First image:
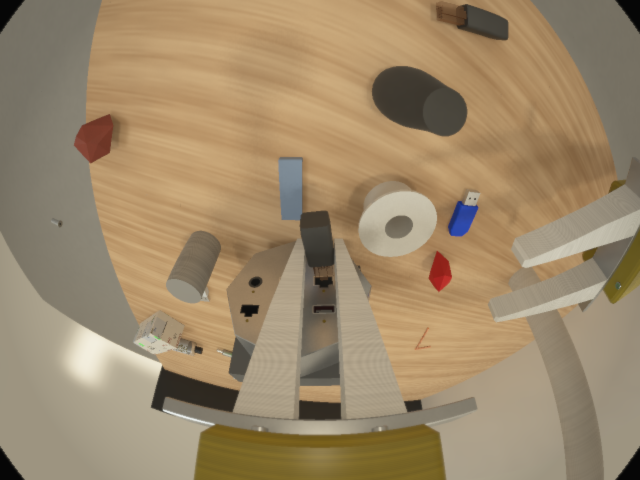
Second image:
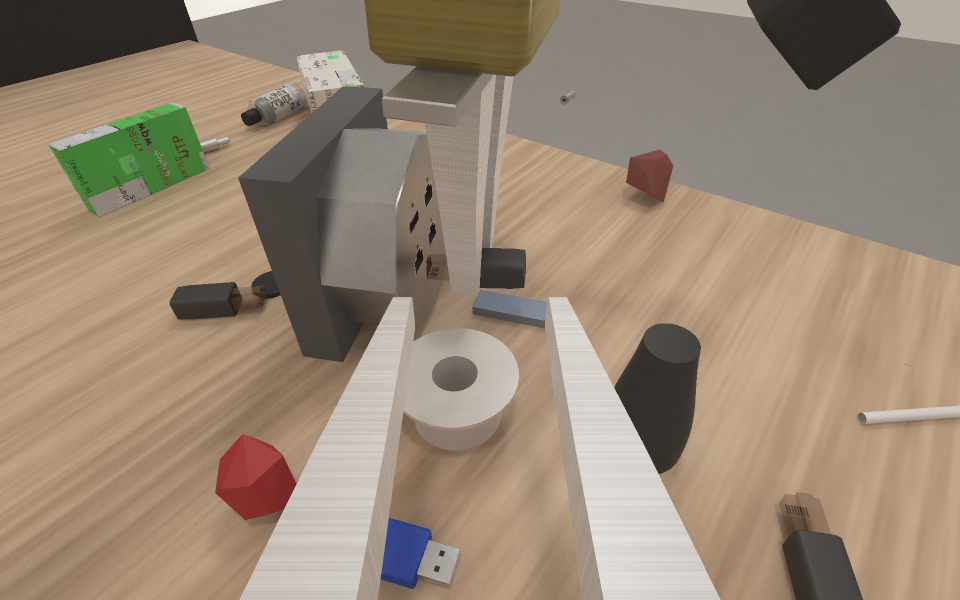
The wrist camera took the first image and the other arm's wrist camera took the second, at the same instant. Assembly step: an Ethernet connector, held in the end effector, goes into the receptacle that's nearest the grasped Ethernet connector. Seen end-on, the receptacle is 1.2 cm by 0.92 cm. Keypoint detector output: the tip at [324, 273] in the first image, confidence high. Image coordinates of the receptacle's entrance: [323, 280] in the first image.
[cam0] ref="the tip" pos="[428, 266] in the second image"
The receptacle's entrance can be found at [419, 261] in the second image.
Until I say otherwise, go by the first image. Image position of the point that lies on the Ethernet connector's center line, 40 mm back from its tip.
[315, 227]
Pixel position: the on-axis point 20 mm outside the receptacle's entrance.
[322, 259]
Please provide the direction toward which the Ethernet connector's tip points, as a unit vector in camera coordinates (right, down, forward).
[0.13, 0.71, 0.69]
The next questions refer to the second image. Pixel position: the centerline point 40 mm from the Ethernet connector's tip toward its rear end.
[513, 268]
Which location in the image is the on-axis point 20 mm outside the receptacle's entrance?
[460, 265]
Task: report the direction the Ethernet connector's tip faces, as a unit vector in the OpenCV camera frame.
[-0.99, -0.03, 0.15]
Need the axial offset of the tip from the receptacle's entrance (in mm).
4.8 mm
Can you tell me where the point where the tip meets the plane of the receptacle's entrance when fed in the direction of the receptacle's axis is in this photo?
[419, 265]
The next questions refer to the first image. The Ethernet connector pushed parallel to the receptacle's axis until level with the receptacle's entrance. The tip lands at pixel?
[324, 278]
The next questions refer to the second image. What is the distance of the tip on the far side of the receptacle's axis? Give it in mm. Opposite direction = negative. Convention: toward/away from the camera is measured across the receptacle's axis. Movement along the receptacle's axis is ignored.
0.9
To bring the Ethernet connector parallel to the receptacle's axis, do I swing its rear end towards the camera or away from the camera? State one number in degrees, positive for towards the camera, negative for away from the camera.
1.3
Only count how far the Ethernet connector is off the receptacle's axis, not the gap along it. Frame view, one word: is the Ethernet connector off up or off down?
down
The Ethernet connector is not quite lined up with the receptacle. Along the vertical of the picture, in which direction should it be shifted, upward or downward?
Upward
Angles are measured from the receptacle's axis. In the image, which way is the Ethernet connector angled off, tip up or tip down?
Tip down
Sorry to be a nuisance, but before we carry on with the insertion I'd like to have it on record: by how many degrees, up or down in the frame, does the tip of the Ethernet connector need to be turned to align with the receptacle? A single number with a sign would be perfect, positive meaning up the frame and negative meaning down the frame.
+5.1°
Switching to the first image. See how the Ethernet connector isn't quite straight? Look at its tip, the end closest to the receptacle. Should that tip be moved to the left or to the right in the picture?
Left
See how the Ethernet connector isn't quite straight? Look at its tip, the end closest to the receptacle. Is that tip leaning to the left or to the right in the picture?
Right
